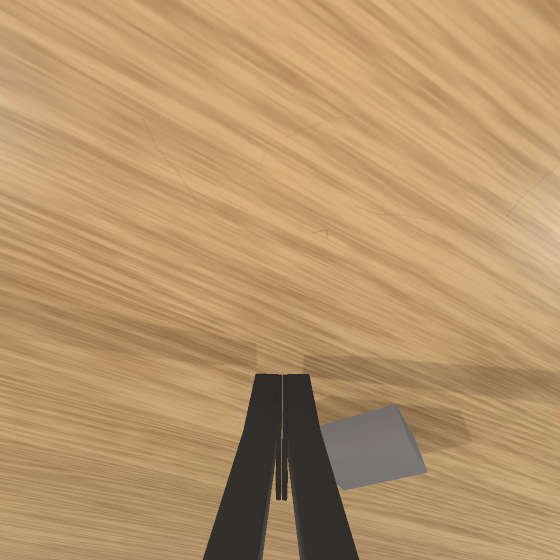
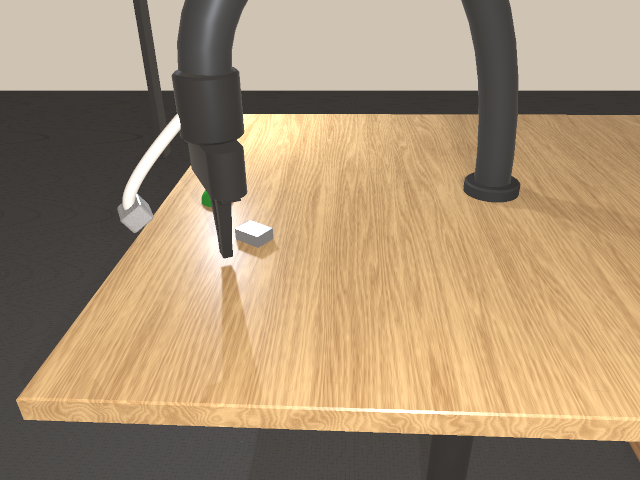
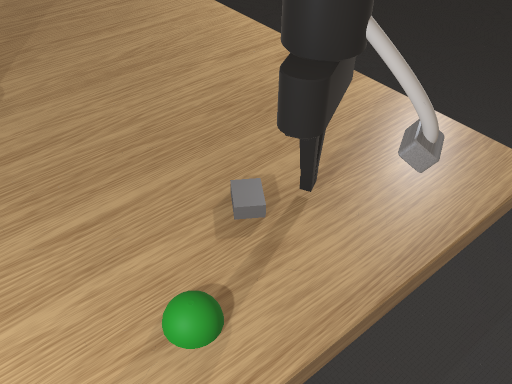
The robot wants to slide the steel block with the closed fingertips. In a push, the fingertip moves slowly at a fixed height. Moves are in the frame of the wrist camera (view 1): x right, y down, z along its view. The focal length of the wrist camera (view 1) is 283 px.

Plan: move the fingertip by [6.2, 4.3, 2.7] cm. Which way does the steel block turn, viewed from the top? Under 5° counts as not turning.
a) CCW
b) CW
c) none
b
